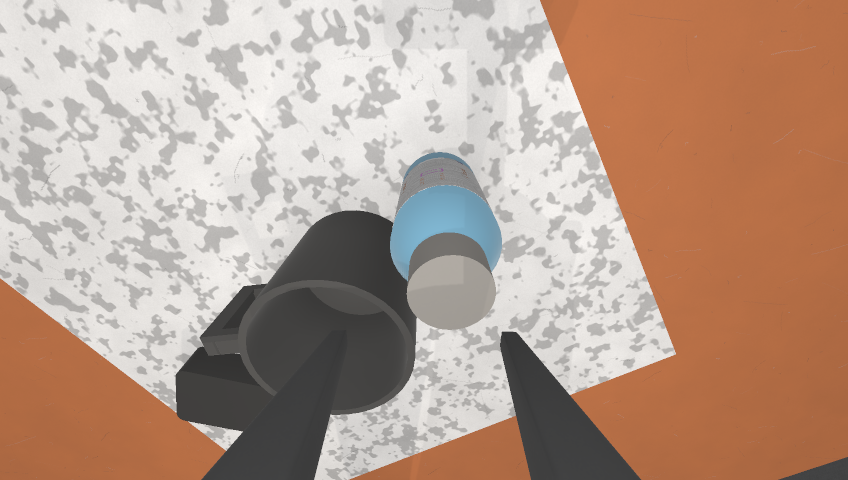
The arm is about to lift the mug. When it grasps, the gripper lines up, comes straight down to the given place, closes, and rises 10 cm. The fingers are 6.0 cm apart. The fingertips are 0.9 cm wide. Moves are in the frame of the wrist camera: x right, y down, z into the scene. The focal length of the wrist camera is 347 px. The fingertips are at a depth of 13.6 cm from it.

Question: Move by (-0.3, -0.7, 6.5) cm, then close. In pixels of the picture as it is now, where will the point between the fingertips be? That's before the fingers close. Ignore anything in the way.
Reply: (419, 293)

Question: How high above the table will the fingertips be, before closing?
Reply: 3.3 cm

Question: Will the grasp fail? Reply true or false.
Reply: false

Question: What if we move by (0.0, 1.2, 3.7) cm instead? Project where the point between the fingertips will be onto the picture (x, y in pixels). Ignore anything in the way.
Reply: (423, 341)

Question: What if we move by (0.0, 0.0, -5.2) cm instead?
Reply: (423, 399)
